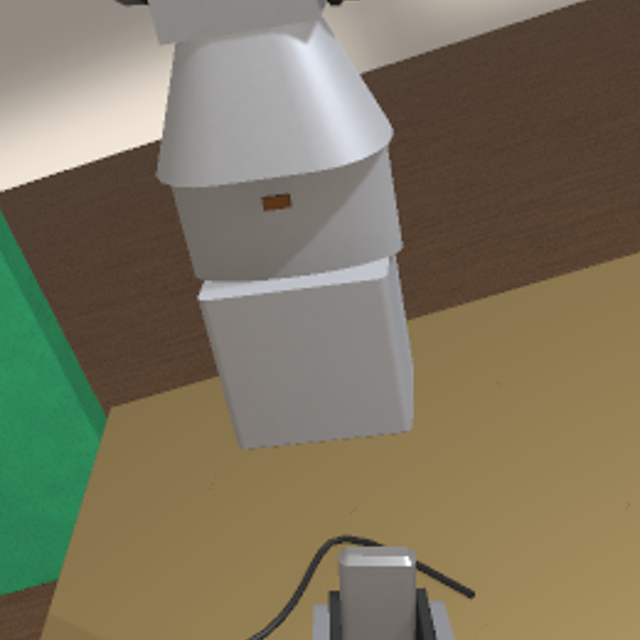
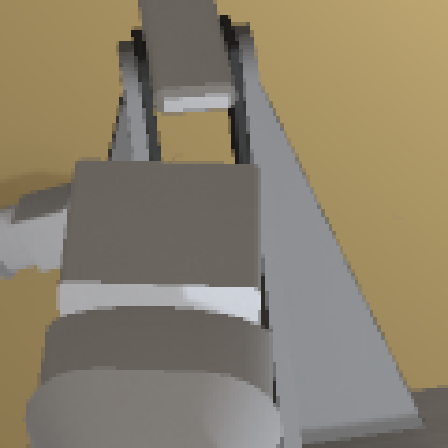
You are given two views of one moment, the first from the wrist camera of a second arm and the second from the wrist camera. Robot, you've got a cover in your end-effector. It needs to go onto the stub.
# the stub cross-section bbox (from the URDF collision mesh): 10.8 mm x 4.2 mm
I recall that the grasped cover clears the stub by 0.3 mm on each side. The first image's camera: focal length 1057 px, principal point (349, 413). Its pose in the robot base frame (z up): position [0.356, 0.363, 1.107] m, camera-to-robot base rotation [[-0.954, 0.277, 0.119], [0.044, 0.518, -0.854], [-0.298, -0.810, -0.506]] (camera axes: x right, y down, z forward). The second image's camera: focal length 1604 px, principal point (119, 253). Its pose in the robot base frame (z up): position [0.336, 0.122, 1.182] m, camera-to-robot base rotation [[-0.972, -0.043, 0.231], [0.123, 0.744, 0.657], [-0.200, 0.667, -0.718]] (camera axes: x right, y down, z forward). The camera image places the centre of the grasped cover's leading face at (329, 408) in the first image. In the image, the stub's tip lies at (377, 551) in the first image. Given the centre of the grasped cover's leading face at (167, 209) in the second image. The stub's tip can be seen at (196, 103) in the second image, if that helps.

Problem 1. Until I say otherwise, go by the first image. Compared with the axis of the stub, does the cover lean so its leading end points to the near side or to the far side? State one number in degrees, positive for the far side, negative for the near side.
3
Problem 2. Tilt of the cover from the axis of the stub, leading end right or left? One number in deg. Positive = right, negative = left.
8
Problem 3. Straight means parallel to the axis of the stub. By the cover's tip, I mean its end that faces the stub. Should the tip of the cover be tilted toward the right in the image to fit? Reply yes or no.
no
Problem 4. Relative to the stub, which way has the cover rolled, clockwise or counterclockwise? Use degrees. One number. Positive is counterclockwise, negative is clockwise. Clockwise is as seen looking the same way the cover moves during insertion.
-2
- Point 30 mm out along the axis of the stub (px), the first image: (375, 358)
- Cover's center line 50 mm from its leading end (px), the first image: (244, 9)
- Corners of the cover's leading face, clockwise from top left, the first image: (254, 386), (414, 368), (412, 433), (237, 451)
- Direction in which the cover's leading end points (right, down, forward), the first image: [0.17, 0.83, 0.53]
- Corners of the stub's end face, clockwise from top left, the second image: (163, 99), (229, 94), (229, 107), (163, 112)
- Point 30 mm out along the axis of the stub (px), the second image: (224, 245)
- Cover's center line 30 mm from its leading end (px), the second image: (154, 394)
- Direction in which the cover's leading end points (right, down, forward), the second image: [0.07, -0.68, 0.73]
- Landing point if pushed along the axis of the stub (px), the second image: (150, 104)
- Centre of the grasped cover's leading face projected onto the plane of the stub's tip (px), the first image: (334, 549)
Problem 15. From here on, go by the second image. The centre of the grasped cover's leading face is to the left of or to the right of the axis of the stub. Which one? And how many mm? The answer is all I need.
Left, 6.0 mm
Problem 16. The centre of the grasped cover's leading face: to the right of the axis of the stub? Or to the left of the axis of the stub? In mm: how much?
Left, 6.0 mm
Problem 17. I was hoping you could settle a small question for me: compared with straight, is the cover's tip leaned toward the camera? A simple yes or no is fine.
Yes
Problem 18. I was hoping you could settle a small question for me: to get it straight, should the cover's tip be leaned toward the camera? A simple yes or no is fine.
No
